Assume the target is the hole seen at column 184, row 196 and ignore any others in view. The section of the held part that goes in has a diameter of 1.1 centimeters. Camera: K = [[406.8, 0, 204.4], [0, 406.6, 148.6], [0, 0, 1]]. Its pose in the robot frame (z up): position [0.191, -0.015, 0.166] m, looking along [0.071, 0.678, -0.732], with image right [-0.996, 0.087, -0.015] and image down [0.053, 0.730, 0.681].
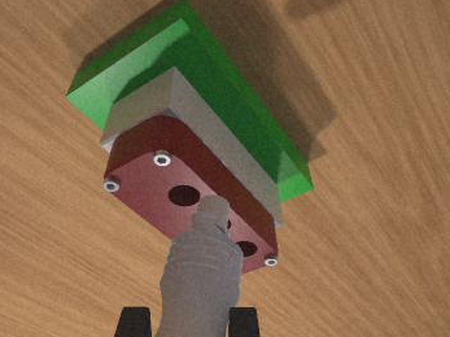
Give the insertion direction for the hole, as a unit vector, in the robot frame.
[0.00, 0.00, -1.00]

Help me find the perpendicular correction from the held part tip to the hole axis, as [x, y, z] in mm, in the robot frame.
[11.8, 4.8, 0.0]

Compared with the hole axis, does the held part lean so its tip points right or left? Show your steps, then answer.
Tip at [214, 204]
30 mm back along its center line: [200, 282]
If it were straight, that would be at [214, 283]
The difference has a component of 13.7 px left
At about 3.34 px/mm, that's 13.7 / 3.34 = 4.1 mm
Its rear end leans asin(4.1 / 30) = 8° that way, so its tip points right
So: right

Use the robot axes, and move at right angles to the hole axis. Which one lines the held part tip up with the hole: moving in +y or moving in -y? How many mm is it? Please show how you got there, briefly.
Move right ≈ -11.1 mm, along [-0.99, 0.12, 0.00]
Move away from the camera ≈ 6.2 mm, along [0.12, 0.99, 0.00]
y: -11.1 × 0.12 + 6.2 × 0.99 = 4.8 mm
So: +y, 4.8 mm

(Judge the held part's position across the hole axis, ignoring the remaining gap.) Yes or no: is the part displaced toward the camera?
Yes

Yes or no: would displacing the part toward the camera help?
No
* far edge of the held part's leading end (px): [213, 213]
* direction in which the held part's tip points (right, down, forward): [0.15, -0.68, 0.72]
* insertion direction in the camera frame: [0.02, -0.68, 0.73]
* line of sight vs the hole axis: 50°
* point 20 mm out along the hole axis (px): [181, 240]
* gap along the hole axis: 8.7 mm
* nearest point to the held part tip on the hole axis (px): [182, 214]
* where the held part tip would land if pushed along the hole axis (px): [214, 186]
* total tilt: 8°
